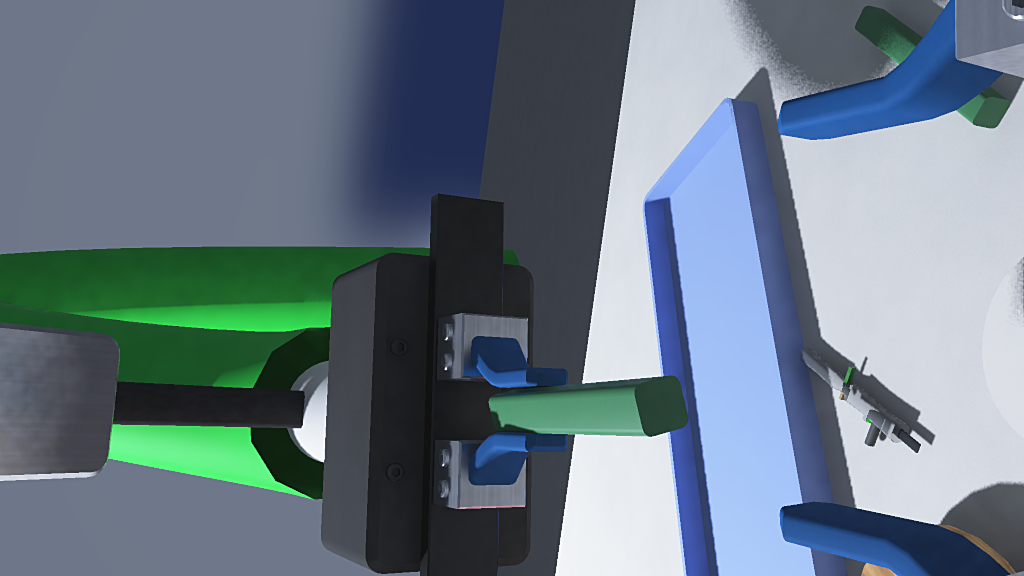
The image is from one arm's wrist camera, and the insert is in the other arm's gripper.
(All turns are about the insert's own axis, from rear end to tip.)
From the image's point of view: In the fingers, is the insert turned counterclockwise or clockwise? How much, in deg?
counterclockwise, 15°
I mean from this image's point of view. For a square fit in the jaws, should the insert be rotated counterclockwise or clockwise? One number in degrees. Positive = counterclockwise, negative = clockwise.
-15
